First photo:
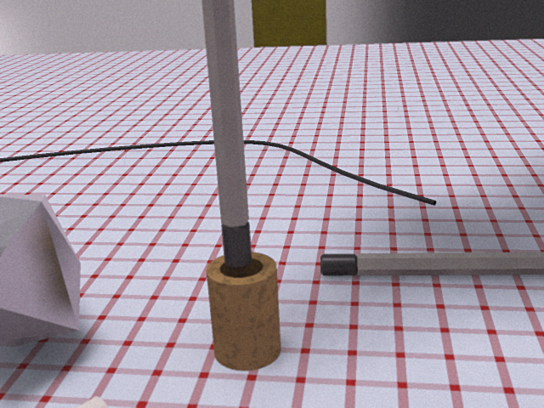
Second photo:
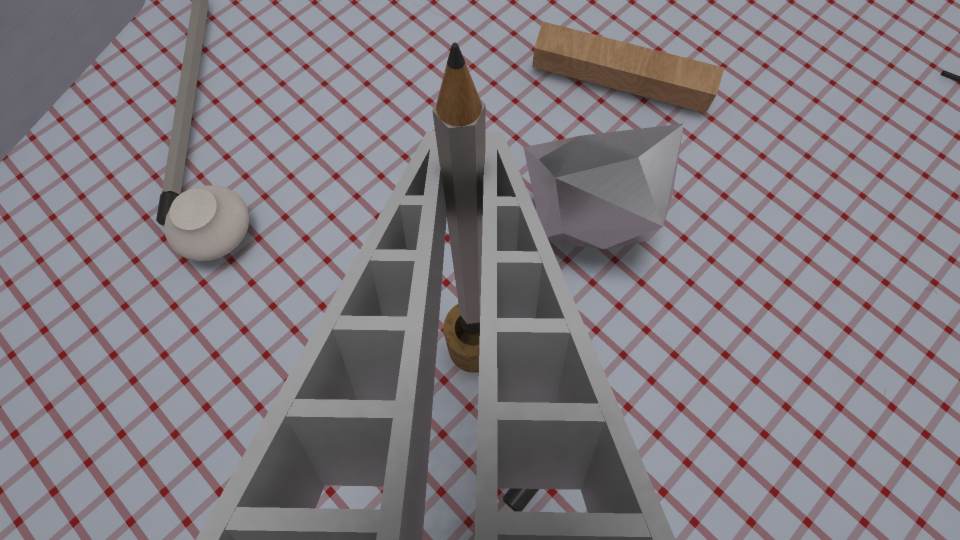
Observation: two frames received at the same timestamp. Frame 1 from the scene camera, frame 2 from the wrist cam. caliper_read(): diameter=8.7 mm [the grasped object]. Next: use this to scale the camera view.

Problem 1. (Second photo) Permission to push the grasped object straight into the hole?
Yes. It's lined up and straight, so push it straight in.
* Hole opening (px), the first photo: [241, 267]
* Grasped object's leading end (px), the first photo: [238, 263]
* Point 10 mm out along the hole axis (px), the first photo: [239, 238]
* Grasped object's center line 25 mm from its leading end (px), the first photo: [232, 189]
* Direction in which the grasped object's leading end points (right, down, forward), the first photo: [0.05, 0.92, 0.38]
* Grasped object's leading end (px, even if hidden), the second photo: [472, 323]
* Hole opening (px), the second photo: [472, 327]
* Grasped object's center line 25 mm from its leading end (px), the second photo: [471, 303]
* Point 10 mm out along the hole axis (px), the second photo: [472, 320]
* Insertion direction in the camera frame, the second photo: [0.00, 0.36, 0.93]
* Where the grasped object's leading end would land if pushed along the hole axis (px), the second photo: [472, 325]
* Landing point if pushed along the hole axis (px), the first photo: [238, 268]
